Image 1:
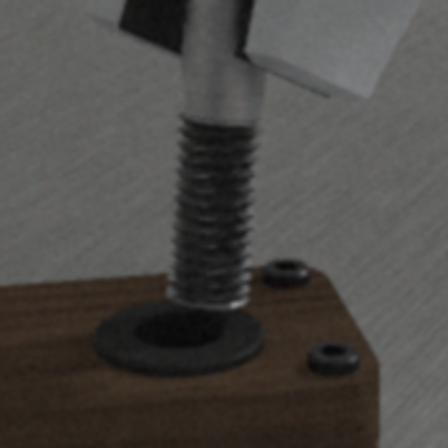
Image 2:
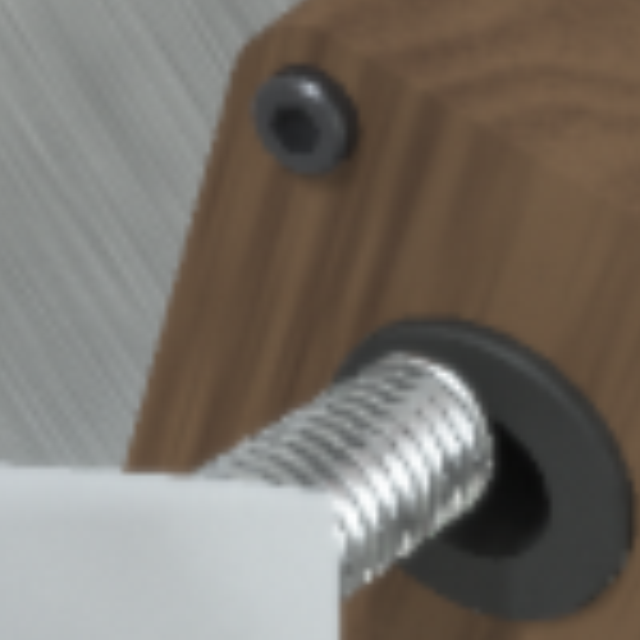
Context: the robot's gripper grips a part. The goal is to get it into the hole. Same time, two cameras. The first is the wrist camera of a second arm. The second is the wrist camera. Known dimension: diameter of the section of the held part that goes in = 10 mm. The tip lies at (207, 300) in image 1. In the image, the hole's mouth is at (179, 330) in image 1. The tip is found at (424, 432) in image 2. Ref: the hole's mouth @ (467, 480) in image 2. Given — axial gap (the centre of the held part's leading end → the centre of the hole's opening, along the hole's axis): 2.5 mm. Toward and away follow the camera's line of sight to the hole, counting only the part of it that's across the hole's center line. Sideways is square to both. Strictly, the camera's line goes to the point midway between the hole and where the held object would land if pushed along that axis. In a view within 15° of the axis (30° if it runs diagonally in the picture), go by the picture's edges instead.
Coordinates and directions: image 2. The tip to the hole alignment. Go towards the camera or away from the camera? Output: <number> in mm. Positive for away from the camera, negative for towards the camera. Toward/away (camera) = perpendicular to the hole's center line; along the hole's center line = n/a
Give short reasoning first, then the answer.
Image 2: tip at (424, 432), hole at (467, 480)
Image 1: tip at (207, 300), hole at (179, 330)
Let g be the gap along the axis, d the offset away from image 2's camera, and s the offset to the right in image 2
s ≈ -3.7 mm
In image 2 it looks -0.3 mm out along the axis: 0.73 g + 0.69 d + 0.01 s = -0.3
In image 1 it looks 3.4 mm across the axis (right is positive): -0.99 d - 0.13 s = 3.4
Solving: g = 2.4 mm, d = -2.9 mm
So: 2.9
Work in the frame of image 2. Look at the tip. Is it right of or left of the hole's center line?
Left
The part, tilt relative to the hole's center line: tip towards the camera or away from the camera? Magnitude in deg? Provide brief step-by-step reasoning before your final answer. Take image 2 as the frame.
Tip at (424, 432)
10 mm back along its center line: (319, 502)
If it were straight, that would be at (329, 529)
The difference has a component of 10.3 px towards the camera
At about 12.22 px/mm, that's 10.3 / 12.22 = 0.8 mm
Its tail end leans asin(0.8 / 10) = 5° that way, so its tip points away from the camera
So: 5° away
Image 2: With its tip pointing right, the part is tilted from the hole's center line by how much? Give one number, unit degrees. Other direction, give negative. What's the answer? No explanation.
8
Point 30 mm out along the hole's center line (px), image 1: (170, 81)
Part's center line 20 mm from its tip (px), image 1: (219, 132)
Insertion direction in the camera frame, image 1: [-0.02, 0.88, 0.48]
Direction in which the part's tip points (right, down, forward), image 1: [-0.11, 0.93, 0.36]
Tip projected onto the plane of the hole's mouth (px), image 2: (446, 410)
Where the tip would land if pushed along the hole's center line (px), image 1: (207, 319)
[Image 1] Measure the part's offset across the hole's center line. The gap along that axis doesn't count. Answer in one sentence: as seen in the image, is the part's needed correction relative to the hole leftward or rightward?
Its needed correction is leftward.
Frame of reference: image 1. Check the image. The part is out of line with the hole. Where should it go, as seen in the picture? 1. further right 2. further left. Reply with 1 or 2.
2
